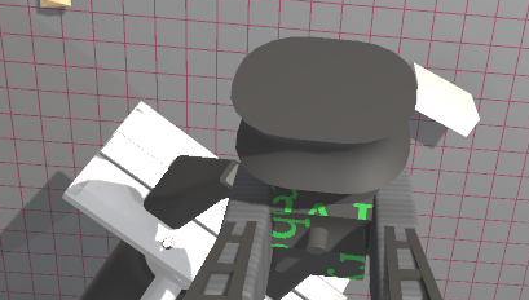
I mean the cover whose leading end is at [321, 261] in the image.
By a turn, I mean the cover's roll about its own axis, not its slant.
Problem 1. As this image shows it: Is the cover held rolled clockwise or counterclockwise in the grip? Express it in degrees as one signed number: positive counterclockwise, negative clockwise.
-5
